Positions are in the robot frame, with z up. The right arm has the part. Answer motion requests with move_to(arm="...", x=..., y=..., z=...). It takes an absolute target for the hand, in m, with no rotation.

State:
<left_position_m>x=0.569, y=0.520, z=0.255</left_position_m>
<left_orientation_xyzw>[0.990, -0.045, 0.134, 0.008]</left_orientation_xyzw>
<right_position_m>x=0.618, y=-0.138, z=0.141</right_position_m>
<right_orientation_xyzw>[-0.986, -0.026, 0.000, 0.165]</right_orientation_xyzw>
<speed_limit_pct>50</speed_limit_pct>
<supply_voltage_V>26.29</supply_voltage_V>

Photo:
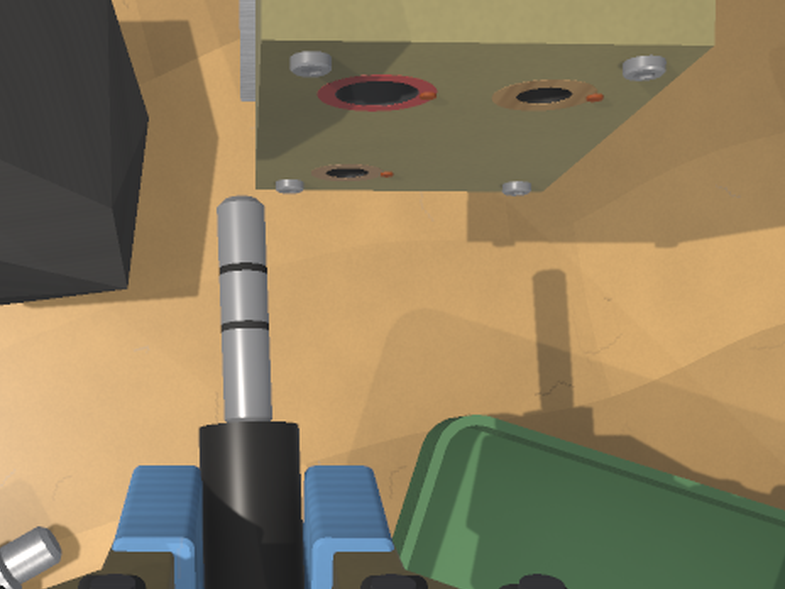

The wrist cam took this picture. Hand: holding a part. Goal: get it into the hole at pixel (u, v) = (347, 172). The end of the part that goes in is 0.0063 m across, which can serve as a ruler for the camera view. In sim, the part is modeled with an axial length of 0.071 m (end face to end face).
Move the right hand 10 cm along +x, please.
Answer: move_to(arm="right", x=0.718, y=-0.138, z=0.141)
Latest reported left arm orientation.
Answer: [0.990, -0.045, 0.134, 0.008]
